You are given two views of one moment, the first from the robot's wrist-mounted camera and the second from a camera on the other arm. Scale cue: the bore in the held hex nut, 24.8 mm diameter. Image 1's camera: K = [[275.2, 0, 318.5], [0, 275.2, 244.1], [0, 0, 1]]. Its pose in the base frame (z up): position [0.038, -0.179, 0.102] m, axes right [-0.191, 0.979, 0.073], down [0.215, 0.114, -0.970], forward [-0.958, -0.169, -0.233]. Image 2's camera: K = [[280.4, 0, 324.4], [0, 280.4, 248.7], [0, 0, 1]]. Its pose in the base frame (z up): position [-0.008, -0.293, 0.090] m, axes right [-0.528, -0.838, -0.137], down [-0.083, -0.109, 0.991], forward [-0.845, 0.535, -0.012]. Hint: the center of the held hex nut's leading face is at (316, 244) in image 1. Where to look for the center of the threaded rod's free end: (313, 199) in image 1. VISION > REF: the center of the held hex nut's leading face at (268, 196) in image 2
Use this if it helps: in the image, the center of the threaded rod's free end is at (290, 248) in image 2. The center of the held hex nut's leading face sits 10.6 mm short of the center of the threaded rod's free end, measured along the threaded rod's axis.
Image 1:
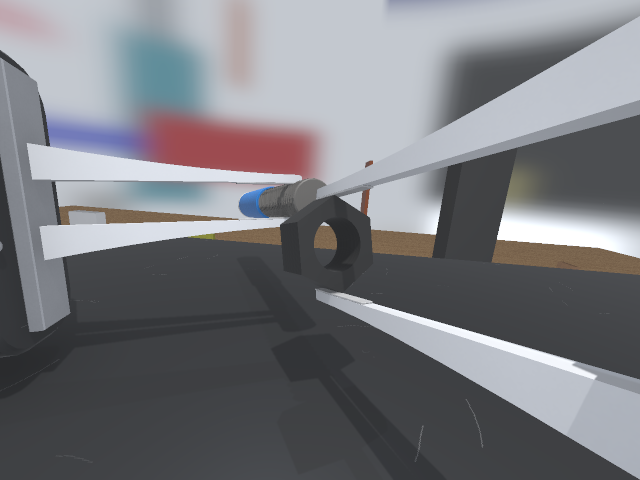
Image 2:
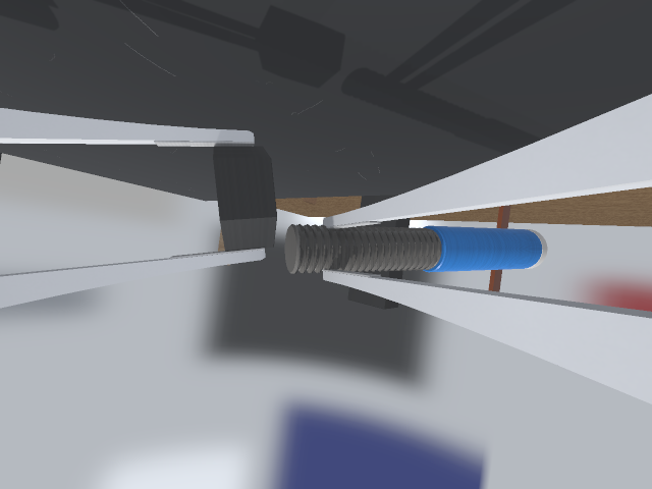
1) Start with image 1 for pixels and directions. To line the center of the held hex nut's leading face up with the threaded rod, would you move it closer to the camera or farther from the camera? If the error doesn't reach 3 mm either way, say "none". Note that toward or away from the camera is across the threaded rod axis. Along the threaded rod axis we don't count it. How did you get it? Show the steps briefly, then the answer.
Image 1: leading end at (316, 244), threaded rod at (313, 199)
Image 2: leading end at (268, 196), threaded rod at (290, 248)
Let g be the gap along the axis, d the offset away from image 1's camera, and s the offset downward in image 1
s ≈ 23.2 mm
In image 1 it looks -0.5 mm out along the axis: 0.42 g + 0.89 d - 0.17 s = -0.5
In image 2 it looks 9.3 mm out along the axis: 0.97 g + 0.24 d - 0.03 s = 9.3
Solving: g = 10.6 mm, d = -1.1 mm
So: none
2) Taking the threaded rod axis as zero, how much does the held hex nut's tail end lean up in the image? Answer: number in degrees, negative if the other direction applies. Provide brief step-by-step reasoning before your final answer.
Leading end at (316, 244)
20 mm back along its center line: (337, 244)
If it were straight, that would be at (335, 249)
The difference has a component of 4.9 px up in the image
At about 2.22 px/mm, that's 4.9 / 2.22 = 2.2 mm
Its tail end leans asin(2.2 / 20) = 6° that way, so its leading end points down in the image
So: 6
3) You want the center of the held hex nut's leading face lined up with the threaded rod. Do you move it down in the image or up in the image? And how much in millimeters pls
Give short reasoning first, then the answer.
Leading end at (316, 244), threaded rod at (313, 199)
Gap along the axis ≈ 10.6 mm
Pushed straight on, it lands at (308, 242)
Its miss has a component of 42.6 px down in the image
Scale that way ≈ 1.84 px/mm
Offset = 42.6 / 1.84 = 23.2 mm
So: Up, 23.2 mm
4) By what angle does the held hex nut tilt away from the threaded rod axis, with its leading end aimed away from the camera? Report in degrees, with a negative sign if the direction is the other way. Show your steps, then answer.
Leading end at (316, 244)
20 mm back along its center line: (337, 244)
If it were straight, that would be at (335, 249)
The difference has a component of 2.1 px farther from the camera
At about 1.94 px/mm, that's 2.1 / 1.94 = 1.1 mm
Its tail end leans asin(1.1 / 20) = 3° that way, so its leading end points closer to the camera
So: -3
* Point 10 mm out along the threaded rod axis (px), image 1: (322, 199)
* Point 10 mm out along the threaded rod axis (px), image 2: (268, 248)
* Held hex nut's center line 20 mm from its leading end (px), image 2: (220, 199)
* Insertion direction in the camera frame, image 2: [0.93, 0.00, 0.36]
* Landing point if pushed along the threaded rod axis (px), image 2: (292, 198)
